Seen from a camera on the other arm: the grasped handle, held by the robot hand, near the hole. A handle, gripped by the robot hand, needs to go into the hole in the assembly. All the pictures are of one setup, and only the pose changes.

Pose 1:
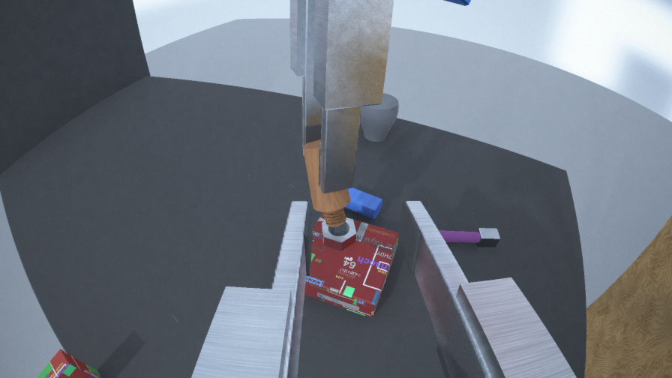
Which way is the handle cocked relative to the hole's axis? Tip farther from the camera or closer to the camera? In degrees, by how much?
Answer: closer, 18°
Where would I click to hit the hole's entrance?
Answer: (338, 228)
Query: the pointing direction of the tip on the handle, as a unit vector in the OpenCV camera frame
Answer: [0.20, 0.90, 0.39]

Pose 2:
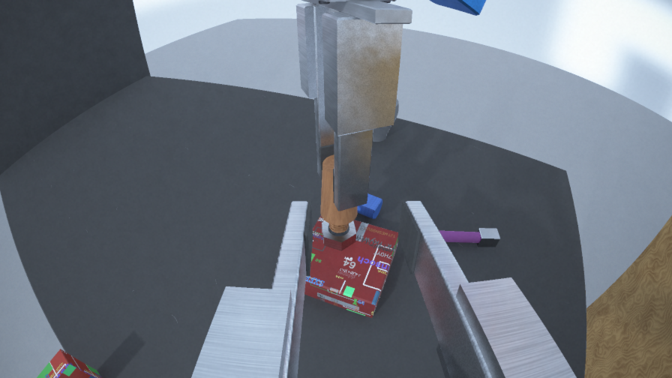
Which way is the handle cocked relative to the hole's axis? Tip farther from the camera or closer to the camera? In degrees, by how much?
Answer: 0°
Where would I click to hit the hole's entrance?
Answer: (338, 228)
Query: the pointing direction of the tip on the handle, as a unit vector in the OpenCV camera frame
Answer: [0.02, 0.75, 0.66]

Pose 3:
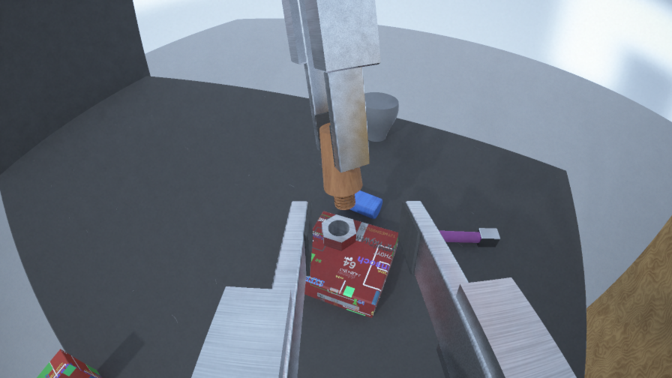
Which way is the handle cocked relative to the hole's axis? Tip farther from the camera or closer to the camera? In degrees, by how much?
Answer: closer, 9°
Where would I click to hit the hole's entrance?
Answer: (338, 228)
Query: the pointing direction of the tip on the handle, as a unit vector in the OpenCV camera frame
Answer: [0.12, 0.84, 0.53]

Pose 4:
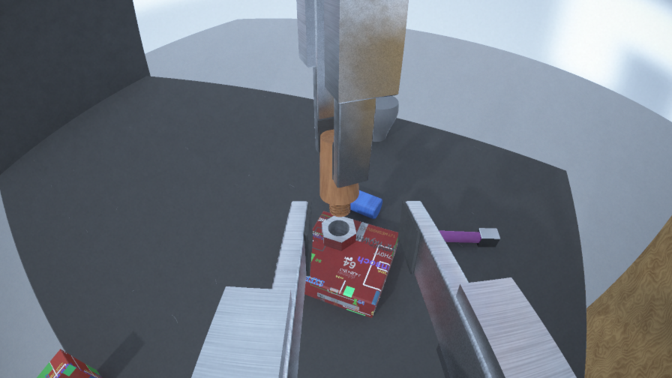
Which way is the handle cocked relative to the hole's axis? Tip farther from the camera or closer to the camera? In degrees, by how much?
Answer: closer, 5°
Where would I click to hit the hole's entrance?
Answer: (338, 228)
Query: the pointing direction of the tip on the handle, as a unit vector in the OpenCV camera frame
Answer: [0.05, 0.81, 0.59]

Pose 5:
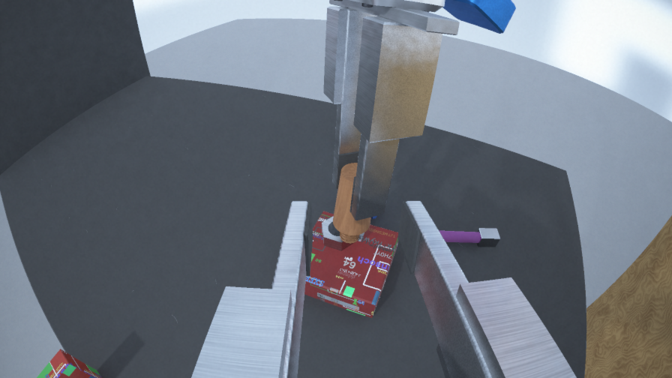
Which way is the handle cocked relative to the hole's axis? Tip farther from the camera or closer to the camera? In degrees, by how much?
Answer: closer, 2°
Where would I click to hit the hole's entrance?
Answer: (338, 228)
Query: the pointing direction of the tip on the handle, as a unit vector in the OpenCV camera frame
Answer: [-0.04, 0.77, 0.63]

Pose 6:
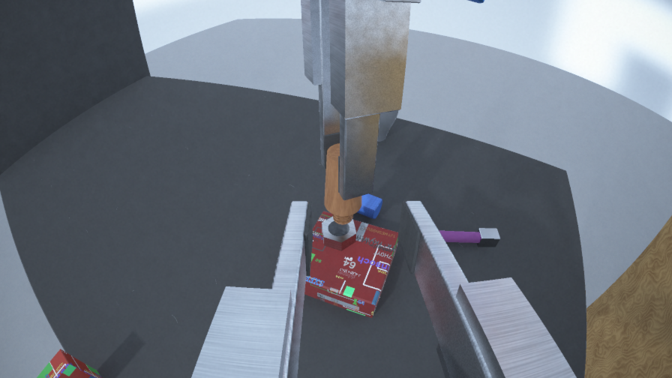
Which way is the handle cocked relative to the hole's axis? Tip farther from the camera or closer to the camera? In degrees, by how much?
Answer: 0°
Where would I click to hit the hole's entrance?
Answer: (338, 228)
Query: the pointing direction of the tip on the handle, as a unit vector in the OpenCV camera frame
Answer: [0.02, 0.75, 0.66]

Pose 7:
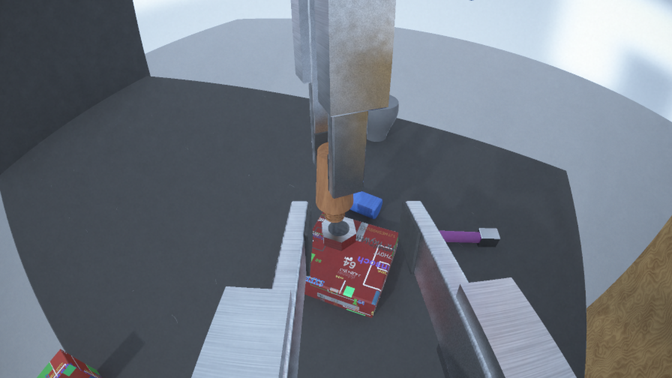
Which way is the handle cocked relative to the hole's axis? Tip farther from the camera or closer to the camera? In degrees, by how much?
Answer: 0°
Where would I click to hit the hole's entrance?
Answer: (338, 228)
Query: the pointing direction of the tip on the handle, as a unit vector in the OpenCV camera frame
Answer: [0.02, 0.75, 0.67]
